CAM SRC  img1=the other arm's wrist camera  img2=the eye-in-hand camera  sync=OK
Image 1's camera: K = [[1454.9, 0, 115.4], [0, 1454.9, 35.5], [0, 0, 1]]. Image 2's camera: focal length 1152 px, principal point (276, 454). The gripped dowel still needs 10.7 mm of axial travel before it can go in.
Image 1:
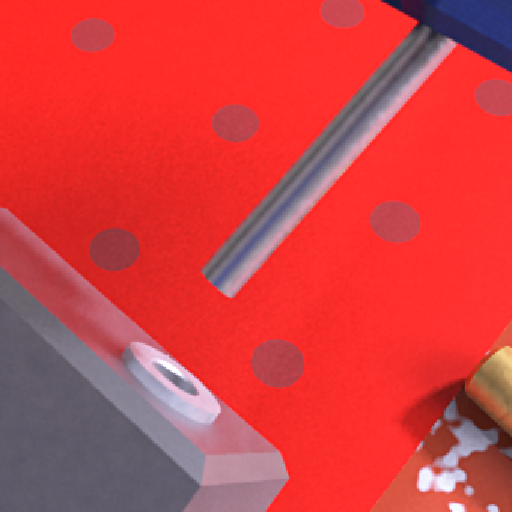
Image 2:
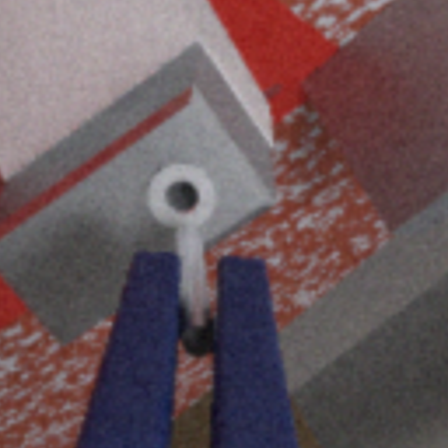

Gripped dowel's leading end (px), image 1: (216, 283)
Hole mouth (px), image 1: (175, 376)
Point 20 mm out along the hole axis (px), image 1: (289, 217)
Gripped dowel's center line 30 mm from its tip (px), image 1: (417, 55)
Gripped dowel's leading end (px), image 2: (187, 238)
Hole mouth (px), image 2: (181, 197)
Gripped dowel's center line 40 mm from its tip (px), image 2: (196, 320)
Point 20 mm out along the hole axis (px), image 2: (177, 238)
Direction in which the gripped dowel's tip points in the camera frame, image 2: [-0.10, -0.44, 0.90]
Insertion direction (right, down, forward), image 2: [-0.03, -0.50, 0.86]
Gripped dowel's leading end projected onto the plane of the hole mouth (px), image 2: (189, 216)
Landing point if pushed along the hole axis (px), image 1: (154, 369)
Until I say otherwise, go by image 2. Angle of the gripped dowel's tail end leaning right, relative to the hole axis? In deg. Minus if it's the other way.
2.9
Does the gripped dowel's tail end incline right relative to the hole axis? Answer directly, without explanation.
Yes
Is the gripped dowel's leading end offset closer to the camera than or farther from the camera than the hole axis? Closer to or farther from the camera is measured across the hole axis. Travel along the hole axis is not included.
Farther
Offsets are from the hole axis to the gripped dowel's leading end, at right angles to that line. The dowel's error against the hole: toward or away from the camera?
Away
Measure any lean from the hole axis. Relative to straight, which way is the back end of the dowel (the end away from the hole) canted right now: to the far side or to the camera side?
Camera side
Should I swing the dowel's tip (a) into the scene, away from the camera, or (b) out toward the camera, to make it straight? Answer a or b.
b
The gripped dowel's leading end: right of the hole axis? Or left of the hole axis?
Right
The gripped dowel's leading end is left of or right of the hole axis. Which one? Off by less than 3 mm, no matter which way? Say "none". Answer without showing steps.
none
